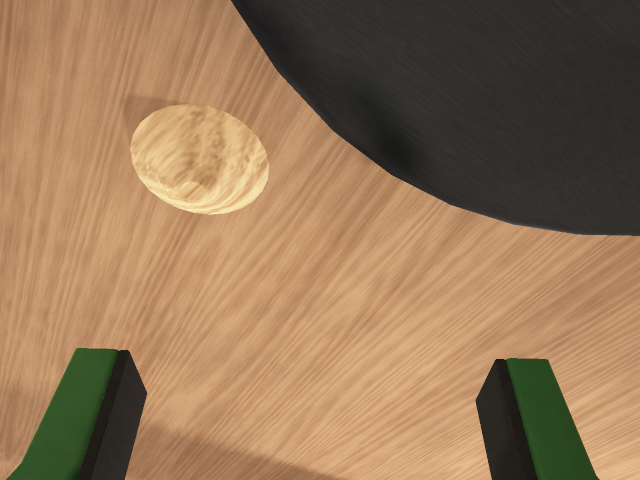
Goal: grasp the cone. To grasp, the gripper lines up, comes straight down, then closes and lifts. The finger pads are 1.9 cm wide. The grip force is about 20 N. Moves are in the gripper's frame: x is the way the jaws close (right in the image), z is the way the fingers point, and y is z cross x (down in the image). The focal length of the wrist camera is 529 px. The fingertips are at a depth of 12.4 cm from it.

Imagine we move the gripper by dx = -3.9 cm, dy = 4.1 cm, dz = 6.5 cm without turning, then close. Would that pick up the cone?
No.

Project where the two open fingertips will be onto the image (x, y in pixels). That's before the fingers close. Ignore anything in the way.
(101, 271) and (318, 277)
